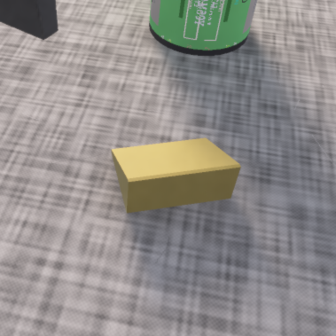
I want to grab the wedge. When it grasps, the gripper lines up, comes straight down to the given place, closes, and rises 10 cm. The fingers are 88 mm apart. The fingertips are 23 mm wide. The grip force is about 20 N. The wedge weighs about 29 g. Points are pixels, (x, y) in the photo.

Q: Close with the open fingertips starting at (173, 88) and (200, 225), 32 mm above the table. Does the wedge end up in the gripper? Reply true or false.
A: false
